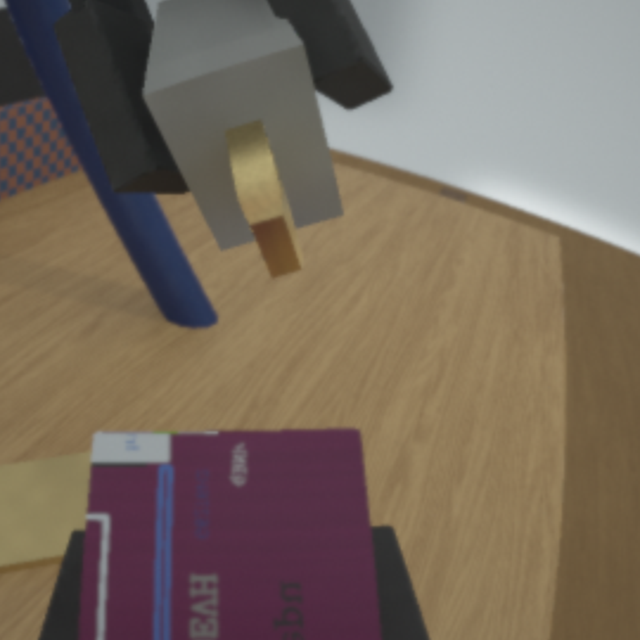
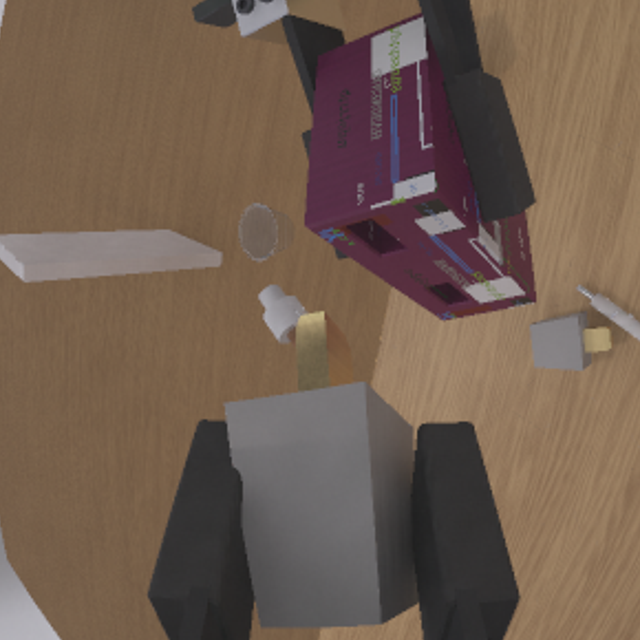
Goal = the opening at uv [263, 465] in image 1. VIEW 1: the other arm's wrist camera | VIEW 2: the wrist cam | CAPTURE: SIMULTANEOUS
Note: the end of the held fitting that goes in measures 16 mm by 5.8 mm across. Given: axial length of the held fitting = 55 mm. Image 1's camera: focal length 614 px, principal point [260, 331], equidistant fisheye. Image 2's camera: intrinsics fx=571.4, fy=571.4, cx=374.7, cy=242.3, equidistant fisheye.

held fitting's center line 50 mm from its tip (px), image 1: [231, 60]
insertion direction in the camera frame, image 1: [0.03, 0.83, -0.55]
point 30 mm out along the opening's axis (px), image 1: [258, 294]
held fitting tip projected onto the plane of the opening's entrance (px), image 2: [328, 211]
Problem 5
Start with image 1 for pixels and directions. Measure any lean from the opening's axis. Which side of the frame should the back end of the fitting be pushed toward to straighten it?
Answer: Right
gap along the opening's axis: 26 mm
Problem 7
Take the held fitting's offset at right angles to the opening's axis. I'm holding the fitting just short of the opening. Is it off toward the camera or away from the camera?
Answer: It's off toward the camera.
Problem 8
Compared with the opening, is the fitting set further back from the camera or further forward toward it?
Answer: Further forward
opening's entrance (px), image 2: [376, 239]
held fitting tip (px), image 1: [277, 248]
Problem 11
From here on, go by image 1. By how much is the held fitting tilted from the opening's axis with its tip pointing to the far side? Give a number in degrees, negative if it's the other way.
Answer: 1
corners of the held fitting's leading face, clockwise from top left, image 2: [300, 315], [323, 310], [344, 334], [323, 338]
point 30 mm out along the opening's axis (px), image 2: [376, 364]
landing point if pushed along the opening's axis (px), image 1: [287, 414]
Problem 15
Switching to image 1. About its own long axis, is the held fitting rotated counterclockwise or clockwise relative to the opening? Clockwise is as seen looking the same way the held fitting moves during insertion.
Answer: clockwise
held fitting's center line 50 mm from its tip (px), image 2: [346, 587]
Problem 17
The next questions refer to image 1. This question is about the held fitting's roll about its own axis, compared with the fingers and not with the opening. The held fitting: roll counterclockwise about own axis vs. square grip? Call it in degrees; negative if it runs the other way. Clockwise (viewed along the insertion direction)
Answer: 18
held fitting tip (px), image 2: [323, 325]
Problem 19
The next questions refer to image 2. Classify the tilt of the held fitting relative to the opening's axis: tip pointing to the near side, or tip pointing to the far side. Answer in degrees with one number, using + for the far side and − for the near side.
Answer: 5
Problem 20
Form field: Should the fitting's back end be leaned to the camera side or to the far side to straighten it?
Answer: The back end should be leaned 5° to the far side.
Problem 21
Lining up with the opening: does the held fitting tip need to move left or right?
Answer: right
